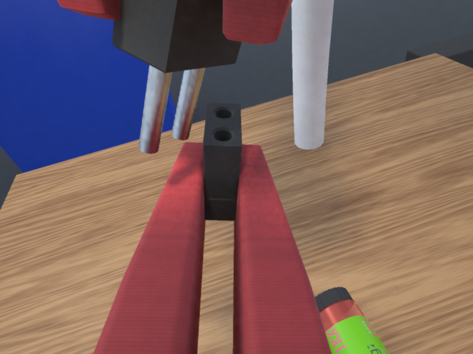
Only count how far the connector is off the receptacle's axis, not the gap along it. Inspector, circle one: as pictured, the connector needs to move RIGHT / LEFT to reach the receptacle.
Right
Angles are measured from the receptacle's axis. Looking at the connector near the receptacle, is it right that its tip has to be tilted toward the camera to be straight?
No
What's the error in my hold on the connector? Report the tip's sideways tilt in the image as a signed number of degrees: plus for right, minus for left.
-15°
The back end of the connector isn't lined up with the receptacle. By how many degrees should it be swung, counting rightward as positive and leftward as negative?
-15°
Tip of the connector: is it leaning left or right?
Left.
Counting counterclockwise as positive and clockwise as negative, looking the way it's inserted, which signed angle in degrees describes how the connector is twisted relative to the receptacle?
-33°
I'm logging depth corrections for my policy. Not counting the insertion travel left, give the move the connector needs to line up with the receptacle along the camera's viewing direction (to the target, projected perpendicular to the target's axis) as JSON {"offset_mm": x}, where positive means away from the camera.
{"offset_mm": 11.3}
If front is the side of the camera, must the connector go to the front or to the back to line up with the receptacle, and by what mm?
To the back, 11.3 mm.
